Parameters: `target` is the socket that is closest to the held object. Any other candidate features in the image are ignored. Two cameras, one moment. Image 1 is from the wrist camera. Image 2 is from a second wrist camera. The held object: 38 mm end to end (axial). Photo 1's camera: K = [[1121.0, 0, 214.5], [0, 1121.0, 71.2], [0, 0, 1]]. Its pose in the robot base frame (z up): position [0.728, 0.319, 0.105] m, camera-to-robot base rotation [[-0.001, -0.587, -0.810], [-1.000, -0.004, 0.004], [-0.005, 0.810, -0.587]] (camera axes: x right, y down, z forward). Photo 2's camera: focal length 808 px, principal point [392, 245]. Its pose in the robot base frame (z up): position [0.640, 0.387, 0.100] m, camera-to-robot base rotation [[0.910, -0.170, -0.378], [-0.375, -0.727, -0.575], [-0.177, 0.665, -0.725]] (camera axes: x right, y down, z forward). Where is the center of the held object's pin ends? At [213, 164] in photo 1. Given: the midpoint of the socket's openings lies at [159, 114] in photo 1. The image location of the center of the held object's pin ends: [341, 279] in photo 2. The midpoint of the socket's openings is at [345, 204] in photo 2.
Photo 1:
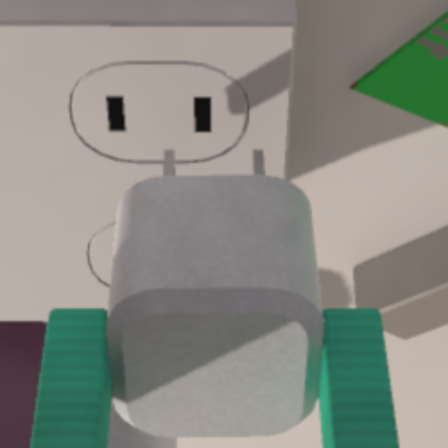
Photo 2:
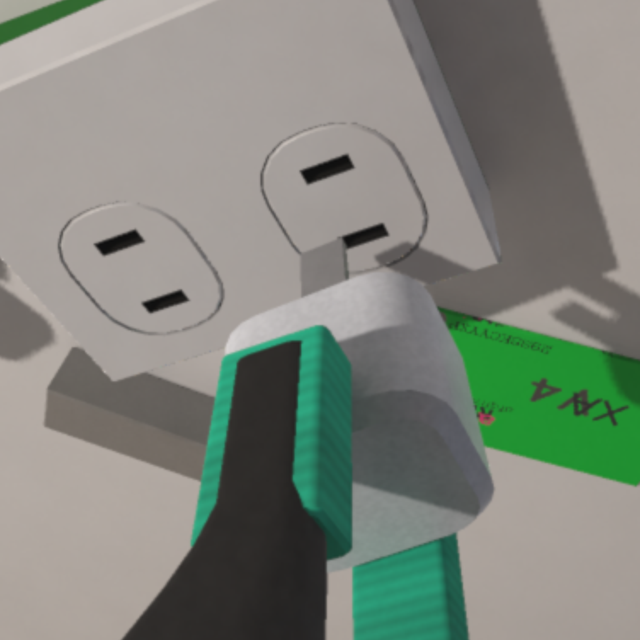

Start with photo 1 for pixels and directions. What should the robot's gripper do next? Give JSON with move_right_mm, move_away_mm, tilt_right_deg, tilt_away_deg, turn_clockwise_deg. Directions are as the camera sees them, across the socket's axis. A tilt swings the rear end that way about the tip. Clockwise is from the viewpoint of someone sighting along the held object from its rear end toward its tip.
{"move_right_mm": -8.2, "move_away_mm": -3.6, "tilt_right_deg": 0, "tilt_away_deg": 6, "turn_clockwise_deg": 0}
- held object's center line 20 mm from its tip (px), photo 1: [214, 266]
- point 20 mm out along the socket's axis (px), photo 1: [153, 219]
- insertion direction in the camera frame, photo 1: [0.01, -0.68, 0.74]
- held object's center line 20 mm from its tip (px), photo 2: [350, 380]
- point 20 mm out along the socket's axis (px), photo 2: [339, 297]
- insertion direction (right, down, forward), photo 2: [-0.01, -0.62, 0.79]
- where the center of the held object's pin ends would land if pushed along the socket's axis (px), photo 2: [343, 252]
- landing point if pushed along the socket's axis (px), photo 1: [214, 133]
